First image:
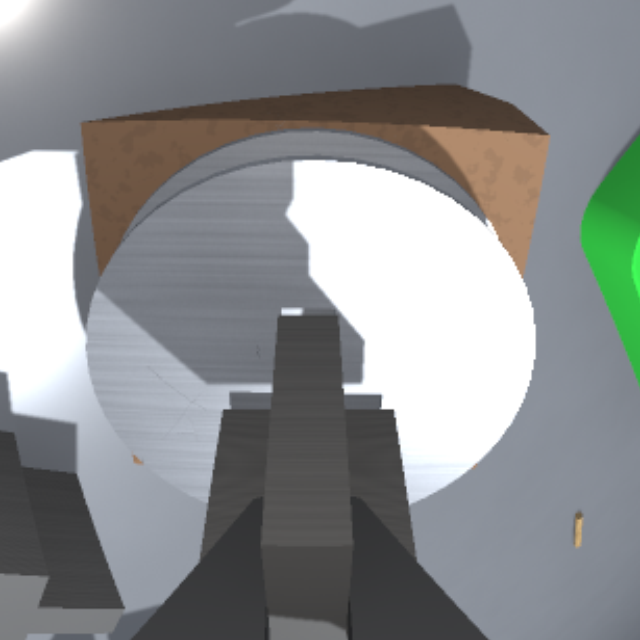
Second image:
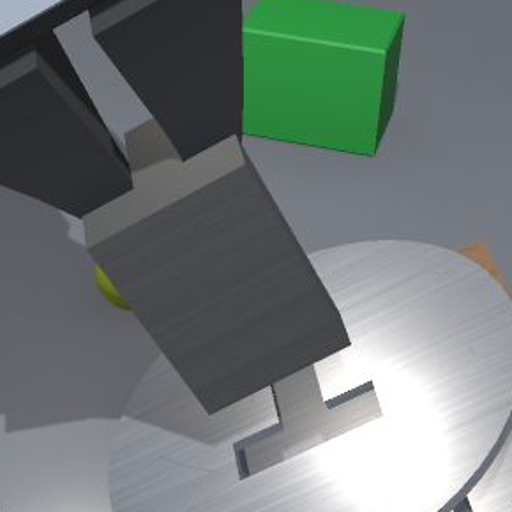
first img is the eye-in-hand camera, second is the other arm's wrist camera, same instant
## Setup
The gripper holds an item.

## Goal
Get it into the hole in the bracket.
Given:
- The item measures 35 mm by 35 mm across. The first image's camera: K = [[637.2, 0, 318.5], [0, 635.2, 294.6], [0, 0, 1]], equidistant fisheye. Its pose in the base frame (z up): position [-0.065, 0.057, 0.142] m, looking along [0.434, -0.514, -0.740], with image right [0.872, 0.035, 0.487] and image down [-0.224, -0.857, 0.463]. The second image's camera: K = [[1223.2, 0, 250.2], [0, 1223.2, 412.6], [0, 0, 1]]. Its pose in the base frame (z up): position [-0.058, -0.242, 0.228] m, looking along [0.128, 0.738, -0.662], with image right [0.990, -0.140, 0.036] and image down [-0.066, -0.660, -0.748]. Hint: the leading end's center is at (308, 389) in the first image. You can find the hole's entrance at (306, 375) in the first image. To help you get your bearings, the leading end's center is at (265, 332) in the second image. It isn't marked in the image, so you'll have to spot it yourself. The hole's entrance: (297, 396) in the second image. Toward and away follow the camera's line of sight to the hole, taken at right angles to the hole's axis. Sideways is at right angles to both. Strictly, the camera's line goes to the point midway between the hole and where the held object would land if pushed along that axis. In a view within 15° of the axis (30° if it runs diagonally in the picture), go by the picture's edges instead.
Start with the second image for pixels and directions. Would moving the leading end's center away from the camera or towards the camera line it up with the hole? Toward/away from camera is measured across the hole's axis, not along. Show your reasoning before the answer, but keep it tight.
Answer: The second image: leading end at (265, 332), hole at (297, 396)
The first image: leading end at (308, 389), hole at (306, 375)
Let g be the gap along the axis, d the offset away from the second image's camera, and s the offset to the right in the second image
s ≈ 1.8 mm
In the second image it looks 16.3 mm out along the axis: 0.76 g + 0.65 d = 16.3
In the first image it looks 2.8 mm out along the axis: 0.62 g - 0.77 d - 0.14 s = 2.8
Solving: g = 14.7 mm, d = 7.9 mm
Answer: Towards
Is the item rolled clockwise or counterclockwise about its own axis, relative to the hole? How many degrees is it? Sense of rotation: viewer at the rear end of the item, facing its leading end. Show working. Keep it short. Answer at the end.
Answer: Across its leading end, its midline runs from (198, 366) to (334, 297)
Matched to the hole, that would run from (198, 365) to (334, 299)
So it's rolled about 2° counterclockwise
Answer: Counterclockwise, 2°
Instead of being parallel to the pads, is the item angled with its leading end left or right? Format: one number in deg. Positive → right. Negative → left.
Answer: 0
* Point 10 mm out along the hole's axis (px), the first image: (306, 404)
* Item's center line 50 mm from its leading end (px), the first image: (307, 609)
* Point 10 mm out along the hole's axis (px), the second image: (279, 368)
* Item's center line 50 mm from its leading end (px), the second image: (158, 167)
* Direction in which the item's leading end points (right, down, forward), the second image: [0.44, 0.63, 0.64]
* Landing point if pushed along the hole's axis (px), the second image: (292, 374)
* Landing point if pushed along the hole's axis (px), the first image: (308, 346)
